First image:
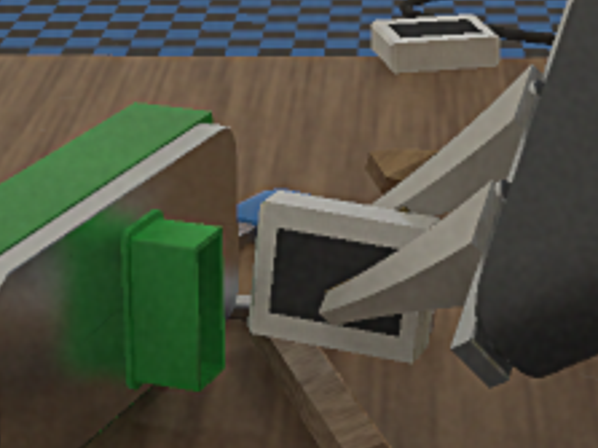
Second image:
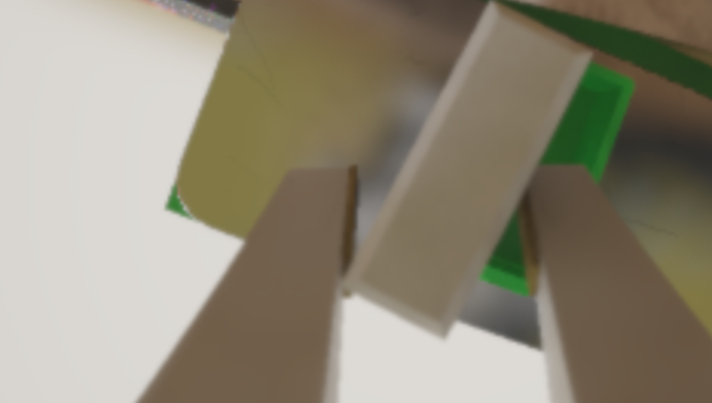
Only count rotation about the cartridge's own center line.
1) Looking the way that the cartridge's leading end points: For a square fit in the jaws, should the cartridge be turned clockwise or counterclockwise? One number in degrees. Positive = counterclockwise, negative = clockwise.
28.2

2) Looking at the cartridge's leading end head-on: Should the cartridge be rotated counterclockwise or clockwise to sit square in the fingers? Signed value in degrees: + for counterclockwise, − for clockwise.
-28.2

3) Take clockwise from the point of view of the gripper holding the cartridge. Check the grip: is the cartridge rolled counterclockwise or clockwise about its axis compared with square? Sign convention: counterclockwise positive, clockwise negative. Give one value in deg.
-28.2

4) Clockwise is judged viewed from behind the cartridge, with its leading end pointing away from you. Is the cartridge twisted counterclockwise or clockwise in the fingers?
Clockwise
